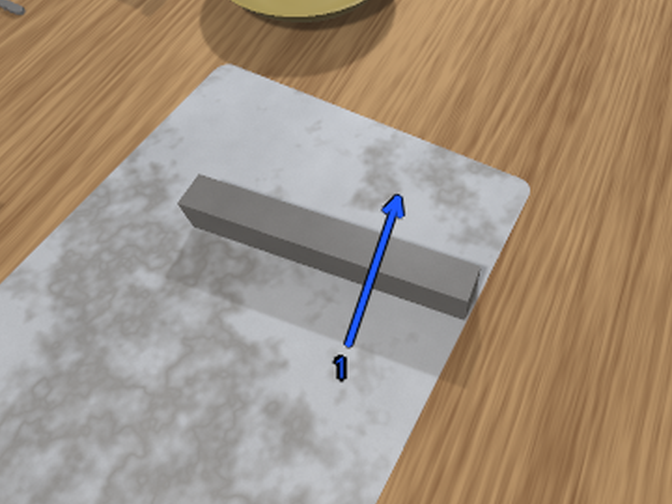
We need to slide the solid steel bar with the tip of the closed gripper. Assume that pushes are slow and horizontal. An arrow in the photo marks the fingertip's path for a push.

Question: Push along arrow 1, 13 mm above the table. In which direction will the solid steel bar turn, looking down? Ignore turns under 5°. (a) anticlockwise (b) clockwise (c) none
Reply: a

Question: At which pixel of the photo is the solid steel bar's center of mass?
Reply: (328, 245)

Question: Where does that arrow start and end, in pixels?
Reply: From (348, 344) to (397, 198)
